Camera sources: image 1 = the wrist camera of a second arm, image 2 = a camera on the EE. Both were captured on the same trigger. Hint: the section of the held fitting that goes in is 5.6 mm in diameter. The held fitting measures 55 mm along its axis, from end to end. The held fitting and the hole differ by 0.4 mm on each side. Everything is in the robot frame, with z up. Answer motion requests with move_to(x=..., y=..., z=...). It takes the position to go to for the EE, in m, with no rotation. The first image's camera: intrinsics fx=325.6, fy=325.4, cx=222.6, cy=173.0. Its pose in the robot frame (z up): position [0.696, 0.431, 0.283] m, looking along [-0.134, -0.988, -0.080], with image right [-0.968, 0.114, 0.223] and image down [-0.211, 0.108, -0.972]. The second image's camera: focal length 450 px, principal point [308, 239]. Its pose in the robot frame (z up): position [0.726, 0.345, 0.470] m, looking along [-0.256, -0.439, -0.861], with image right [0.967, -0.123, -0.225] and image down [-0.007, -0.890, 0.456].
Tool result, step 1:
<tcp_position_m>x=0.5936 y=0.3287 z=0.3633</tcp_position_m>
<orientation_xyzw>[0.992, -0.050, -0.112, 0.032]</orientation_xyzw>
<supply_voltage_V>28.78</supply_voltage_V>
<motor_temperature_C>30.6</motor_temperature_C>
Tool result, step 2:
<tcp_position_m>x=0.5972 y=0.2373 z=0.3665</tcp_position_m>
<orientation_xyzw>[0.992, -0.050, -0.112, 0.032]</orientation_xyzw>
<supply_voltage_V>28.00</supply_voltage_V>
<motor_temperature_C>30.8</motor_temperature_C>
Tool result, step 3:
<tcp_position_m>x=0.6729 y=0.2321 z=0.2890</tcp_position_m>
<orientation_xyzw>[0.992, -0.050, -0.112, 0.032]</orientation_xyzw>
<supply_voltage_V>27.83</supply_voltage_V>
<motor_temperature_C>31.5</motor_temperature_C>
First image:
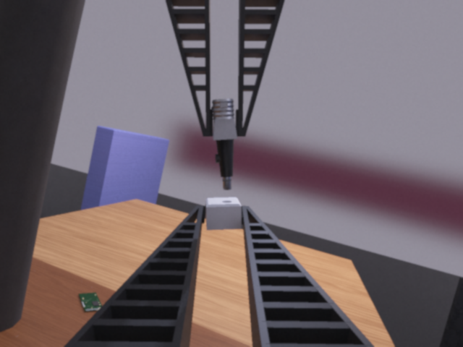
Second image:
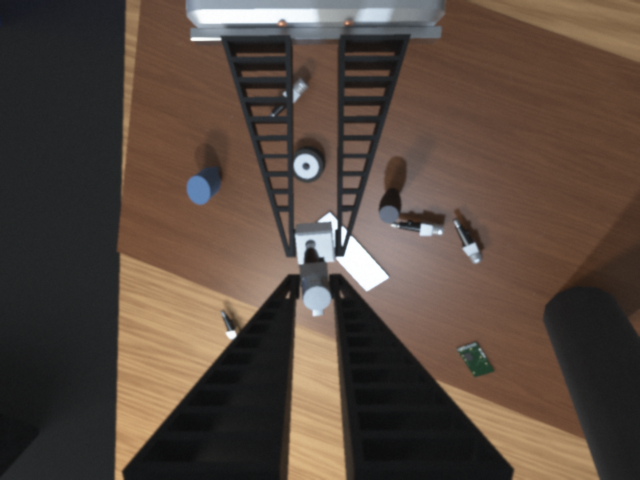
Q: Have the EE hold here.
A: move_to(x=0.6729, y=0.2321, z=0.2890)
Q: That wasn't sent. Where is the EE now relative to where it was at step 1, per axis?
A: x=0.0793 y=-0.0966 z=-0.0743
